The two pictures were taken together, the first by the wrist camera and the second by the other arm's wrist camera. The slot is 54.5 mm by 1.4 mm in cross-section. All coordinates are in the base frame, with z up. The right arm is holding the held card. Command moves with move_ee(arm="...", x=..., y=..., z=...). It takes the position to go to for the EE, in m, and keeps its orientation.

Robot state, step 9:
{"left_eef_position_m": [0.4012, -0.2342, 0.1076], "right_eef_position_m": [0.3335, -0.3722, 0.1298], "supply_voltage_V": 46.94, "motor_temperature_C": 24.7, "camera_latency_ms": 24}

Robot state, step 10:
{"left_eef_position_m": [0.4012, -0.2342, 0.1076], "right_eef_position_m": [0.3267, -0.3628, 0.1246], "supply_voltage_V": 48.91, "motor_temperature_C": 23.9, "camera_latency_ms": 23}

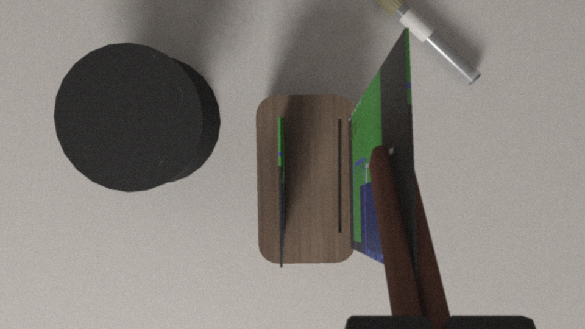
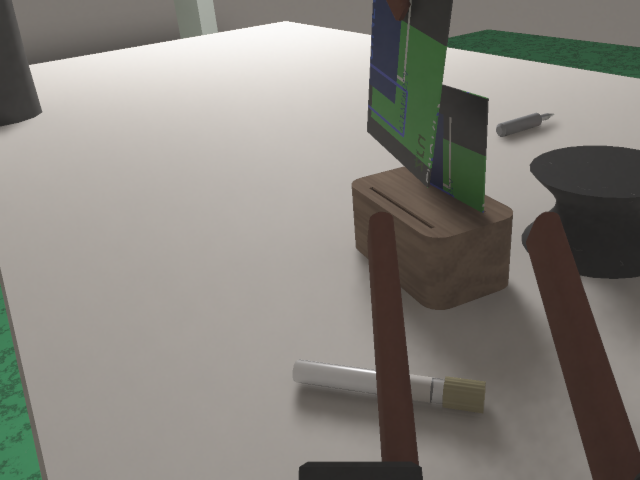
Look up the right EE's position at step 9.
[0.3335, -0.3722, 0.1298]

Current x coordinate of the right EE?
0.3267
